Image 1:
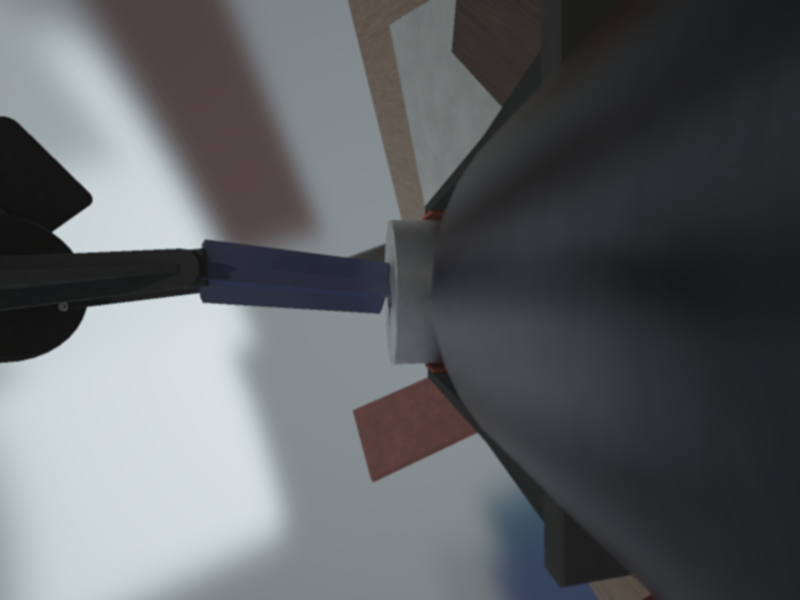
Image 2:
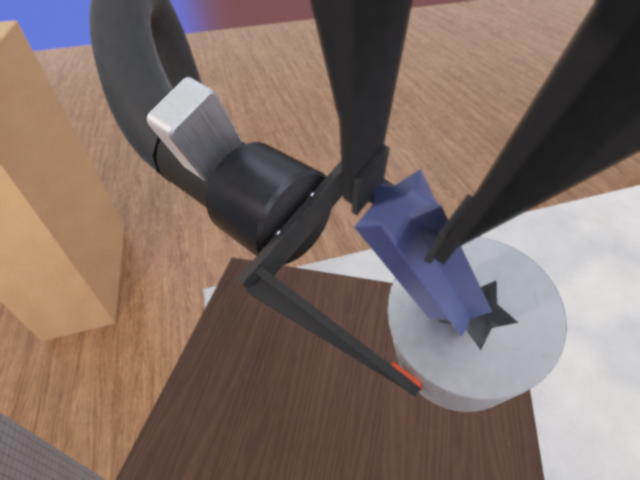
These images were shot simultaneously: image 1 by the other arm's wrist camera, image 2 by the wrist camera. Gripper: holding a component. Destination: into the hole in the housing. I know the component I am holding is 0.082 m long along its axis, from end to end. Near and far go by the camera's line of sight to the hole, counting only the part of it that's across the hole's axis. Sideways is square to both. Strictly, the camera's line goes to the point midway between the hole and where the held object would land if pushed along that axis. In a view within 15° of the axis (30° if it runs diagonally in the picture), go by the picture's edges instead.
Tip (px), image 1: (383, 286)
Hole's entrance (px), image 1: (389, 294)
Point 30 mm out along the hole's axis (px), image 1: (333, 295)
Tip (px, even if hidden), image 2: (458, 306)
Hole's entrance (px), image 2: (476, 310)
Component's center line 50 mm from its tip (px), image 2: (425, 254)
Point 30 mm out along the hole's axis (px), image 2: (486, 287)
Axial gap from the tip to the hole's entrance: 3.2 mm
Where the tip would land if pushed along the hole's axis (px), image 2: (458, 309)
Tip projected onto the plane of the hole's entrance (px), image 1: (390, 286)
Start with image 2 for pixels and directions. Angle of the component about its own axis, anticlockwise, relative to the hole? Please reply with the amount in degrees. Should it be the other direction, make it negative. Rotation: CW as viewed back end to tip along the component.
1
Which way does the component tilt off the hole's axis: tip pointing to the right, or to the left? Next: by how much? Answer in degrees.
Right, 18 degrees
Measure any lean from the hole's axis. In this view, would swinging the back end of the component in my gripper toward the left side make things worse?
Yes
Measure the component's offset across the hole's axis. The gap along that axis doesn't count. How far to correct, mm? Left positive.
-7.2 mm
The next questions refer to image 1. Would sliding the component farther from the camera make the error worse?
No
